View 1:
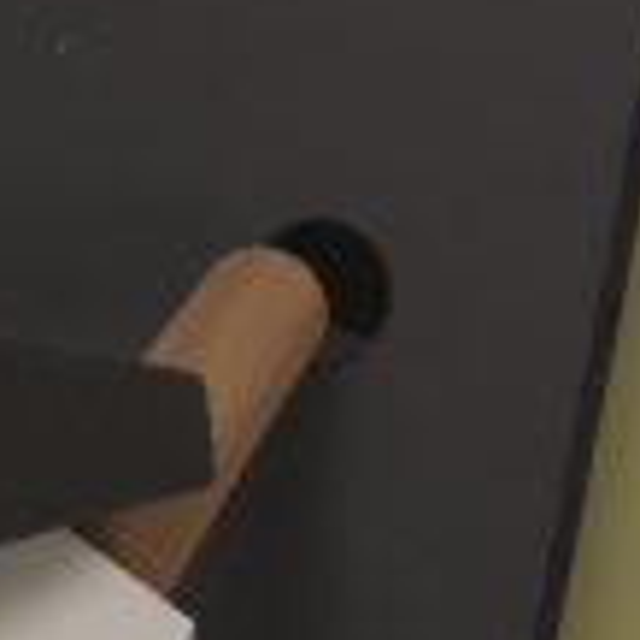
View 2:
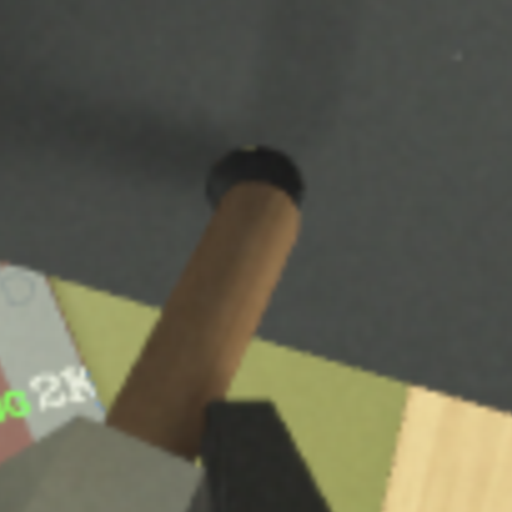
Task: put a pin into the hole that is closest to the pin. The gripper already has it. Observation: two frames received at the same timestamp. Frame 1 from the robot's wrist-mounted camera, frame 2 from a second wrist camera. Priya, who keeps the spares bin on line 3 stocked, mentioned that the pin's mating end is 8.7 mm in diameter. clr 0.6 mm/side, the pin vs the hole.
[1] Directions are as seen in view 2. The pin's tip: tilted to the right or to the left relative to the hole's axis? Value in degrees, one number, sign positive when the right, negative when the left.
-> 15
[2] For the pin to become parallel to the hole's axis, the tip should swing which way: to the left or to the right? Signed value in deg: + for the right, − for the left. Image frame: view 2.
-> -15
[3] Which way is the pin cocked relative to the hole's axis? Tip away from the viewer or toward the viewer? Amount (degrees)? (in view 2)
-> Away, 2 degrees
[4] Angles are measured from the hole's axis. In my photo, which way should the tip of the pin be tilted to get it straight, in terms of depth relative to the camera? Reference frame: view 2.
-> Toward the camera
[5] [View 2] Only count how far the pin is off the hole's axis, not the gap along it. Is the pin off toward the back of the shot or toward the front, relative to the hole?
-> Toward the front
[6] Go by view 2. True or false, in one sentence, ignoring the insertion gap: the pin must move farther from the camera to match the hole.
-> True, it must move farther from the camera.
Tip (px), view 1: [263, 308]
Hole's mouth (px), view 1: [317, 293]
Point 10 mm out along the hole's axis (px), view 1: [279, 308]
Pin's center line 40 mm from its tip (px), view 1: [72, 589]
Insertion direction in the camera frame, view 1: [0.38, -0.10, 0.92]
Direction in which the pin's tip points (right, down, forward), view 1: [0.34, -0.35, 0.87]
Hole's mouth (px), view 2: [255, 188]
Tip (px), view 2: [258, 218]
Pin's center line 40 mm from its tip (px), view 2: [146, 449]
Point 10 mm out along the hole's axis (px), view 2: [257, 237]
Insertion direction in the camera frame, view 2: [0.07, -0.53, 0.85]
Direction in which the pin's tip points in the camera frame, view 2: [0.33, -0.49, 0.81]
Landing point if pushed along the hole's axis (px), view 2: [256, 176]
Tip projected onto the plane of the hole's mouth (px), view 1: [297, 295]
